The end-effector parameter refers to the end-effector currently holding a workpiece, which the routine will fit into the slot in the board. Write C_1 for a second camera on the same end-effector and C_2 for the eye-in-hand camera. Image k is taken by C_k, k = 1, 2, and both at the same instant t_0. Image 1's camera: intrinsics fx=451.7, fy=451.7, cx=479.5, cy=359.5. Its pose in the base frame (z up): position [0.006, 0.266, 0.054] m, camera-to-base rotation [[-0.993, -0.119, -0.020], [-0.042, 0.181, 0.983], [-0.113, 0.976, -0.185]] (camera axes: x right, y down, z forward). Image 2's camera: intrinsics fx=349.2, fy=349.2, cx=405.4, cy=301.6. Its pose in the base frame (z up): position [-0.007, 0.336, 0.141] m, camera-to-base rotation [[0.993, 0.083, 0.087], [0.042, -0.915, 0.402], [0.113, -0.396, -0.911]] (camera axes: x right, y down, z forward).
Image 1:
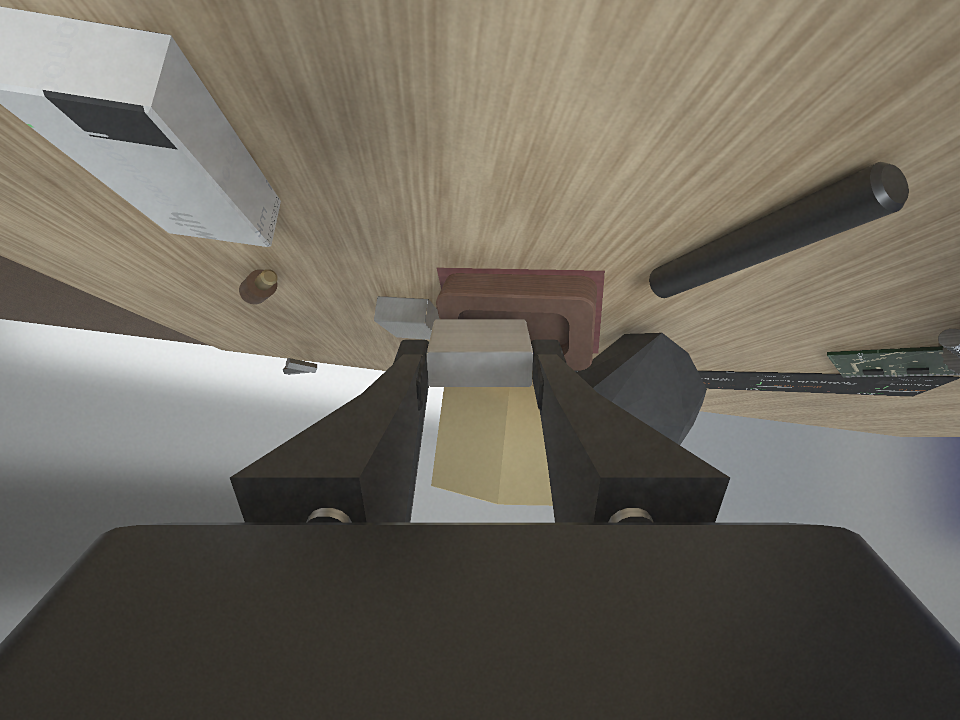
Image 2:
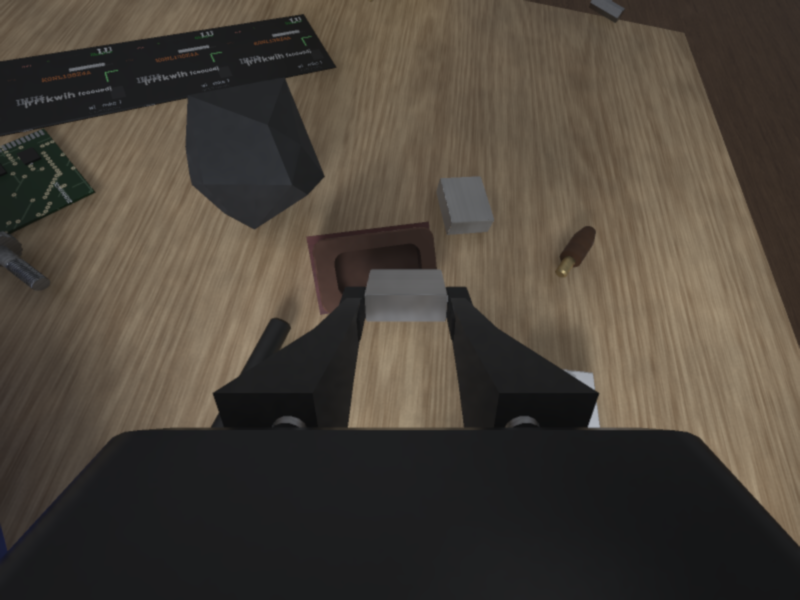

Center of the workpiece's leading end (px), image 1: (479, 335)
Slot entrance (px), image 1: (512, 334)
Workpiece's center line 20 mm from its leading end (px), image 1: (479, 367)
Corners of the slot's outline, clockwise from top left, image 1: (455, 309), (569, 313), (568, 358), (463, 351)
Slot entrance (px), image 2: (380, 270)
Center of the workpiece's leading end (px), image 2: (405, 281)
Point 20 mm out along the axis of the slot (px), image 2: (388, 276)
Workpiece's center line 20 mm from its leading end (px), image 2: (405, 306)
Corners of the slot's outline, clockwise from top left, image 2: (332, 253), (419, 242), (424, 285), (339, 299)
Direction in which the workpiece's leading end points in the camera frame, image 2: [0.00, -0.47, 0.88]
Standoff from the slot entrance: 7.2 mm
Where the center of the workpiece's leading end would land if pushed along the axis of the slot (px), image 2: (402, 279)
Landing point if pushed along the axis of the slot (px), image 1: (485, 320)
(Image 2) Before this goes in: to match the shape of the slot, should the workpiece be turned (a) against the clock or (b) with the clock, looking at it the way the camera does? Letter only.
a
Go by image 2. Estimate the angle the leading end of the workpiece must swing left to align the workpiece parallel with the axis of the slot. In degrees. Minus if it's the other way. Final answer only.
12
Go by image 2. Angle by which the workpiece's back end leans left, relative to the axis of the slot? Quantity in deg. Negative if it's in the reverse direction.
12
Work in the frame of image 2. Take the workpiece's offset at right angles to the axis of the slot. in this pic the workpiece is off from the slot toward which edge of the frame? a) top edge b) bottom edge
b
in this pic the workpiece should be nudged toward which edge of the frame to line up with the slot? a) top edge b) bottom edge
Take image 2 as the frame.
a
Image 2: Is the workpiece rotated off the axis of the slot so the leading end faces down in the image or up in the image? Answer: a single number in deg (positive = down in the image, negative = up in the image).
-17
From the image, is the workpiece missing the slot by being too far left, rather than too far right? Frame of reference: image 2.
No
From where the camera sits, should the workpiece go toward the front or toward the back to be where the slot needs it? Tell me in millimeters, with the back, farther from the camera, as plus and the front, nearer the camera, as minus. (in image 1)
+2.2 mm
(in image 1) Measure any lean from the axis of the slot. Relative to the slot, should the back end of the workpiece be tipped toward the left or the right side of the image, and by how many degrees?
Toward the left side, 9 degrees
